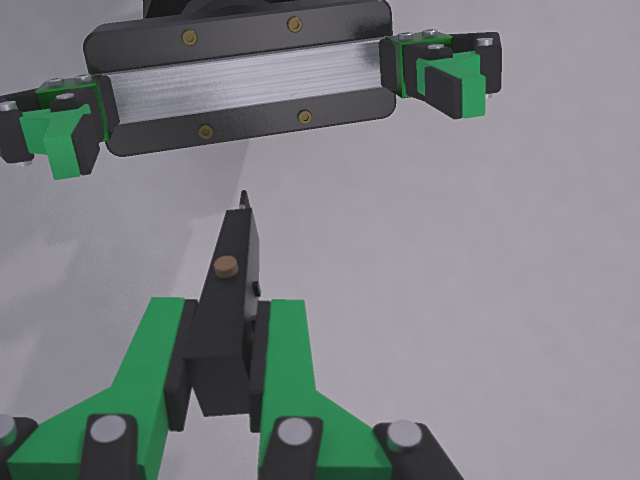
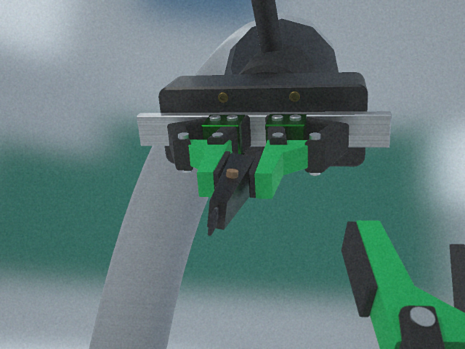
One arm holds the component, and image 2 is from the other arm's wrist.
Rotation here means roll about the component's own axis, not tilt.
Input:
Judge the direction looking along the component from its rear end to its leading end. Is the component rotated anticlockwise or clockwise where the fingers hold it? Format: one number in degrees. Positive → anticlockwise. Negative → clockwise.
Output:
9
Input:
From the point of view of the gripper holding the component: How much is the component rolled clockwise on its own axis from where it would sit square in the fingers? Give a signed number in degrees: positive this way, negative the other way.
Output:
-9
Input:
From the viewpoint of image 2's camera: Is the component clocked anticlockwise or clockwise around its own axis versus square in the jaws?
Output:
Clockwise
